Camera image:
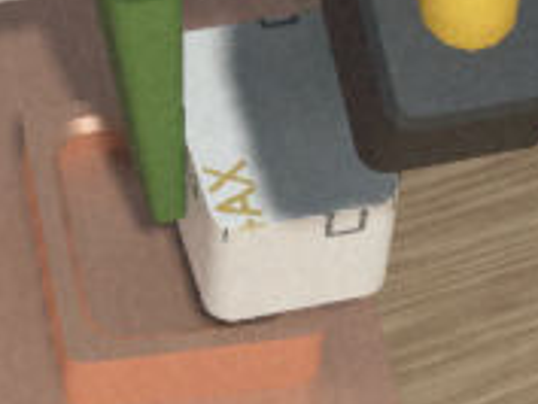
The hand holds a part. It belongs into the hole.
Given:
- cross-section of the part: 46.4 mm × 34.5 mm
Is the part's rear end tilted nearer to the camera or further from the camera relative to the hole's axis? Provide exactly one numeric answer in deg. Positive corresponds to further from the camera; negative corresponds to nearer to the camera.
1
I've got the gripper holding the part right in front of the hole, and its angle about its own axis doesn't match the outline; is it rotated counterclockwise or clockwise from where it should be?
It's rotated 4° counterclockwise from where it should be.
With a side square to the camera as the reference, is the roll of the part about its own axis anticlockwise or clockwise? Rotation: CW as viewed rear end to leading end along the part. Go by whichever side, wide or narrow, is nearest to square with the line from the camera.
Anticlockwise
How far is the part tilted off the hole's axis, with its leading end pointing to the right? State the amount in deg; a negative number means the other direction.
1
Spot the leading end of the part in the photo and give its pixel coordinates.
[268, 210]
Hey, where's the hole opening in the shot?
[170, 218]
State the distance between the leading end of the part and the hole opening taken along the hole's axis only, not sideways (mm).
3.7
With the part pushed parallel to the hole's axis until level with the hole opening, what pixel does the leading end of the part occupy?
[266, 222]
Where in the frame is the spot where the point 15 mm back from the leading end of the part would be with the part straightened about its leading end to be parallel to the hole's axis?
[274, 161]
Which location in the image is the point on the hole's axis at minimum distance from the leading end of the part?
[171, 206]
